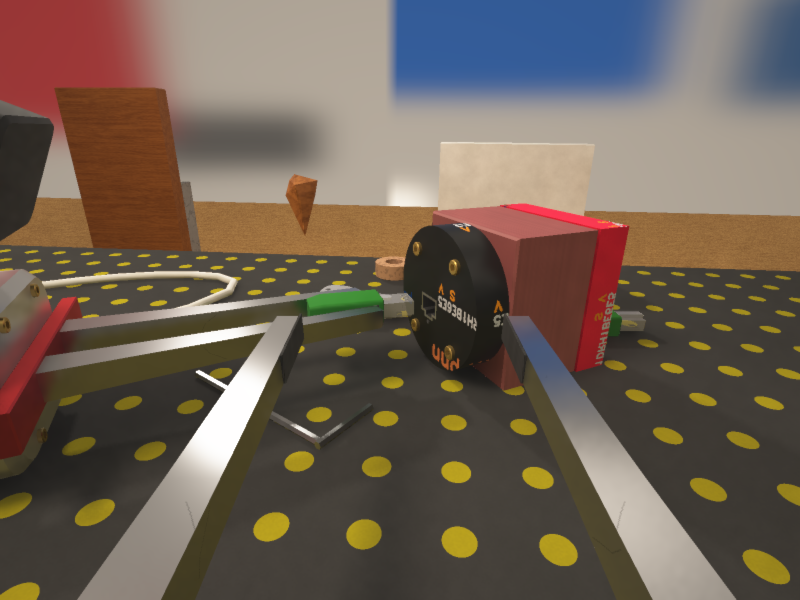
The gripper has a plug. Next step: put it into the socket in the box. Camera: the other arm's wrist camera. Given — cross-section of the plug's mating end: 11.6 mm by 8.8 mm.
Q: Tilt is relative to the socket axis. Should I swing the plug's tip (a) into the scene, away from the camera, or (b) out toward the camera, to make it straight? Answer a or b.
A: a
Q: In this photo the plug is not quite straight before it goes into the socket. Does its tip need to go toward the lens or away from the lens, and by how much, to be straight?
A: Away from the lens, 7.4°
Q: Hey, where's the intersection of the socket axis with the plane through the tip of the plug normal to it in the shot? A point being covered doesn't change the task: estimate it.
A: [411, 308]
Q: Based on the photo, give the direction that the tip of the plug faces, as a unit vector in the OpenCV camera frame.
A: [0.96, -0.09, 0.28]
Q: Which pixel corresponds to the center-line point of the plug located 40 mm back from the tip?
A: [326, 311]
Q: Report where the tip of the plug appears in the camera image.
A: [410, 303]
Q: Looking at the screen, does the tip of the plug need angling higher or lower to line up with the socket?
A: Higher
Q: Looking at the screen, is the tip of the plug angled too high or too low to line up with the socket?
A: Too low
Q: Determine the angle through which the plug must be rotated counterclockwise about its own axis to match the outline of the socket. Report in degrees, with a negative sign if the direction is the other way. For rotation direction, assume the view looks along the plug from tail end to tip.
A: 0.0
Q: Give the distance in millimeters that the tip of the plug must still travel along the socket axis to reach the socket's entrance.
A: 9.4 mm
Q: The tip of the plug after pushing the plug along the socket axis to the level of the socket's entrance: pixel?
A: [427, 300]
